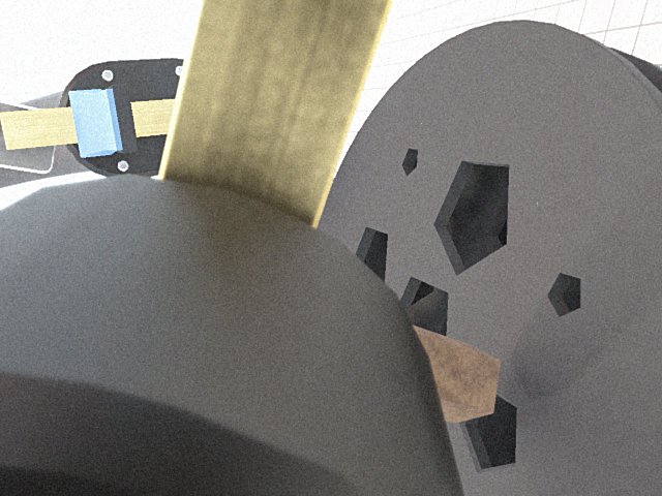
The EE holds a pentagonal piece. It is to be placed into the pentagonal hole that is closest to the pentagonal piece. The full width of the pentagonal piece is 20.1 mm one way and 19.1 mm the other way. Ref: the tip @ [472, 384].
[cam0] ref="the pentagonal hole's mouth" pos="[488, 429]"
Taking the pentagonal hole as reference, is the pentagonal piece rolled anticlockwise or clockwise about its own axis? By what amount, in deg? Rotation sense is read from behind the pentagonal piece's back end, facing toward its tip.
anticlockwise, 1°
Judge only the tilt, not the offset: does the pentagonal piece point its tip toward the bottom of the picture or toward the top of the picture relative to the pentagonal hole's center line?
down
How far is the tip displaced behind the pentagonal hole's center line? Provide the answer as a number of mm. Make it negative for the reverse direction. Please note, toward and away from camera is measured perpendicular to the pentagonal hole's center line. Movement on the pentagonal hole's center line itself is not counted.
-9.4
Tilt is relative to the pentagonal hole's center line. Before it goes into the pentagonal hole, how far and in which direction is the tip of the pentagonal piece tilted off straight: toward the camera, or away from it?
7° away from the camera
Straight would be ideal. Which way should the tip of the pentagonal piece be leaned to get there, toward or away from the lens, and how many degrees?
Toward the lens, 7°
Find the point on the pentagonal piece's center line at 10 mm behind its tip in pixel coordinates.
[442, 375]
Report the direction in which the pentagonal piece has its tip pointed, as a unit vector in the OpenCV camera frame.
[0.82, 0.32, 0.47]
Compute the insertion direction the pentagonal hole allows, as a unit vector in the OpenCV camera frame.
[0.90, 0.15, 0.41]
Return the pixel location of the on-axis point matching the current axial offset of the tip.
[449, 428]
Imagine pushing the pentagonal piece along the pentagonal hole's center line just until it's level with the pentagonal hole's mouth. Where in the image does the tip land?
[512, 387]
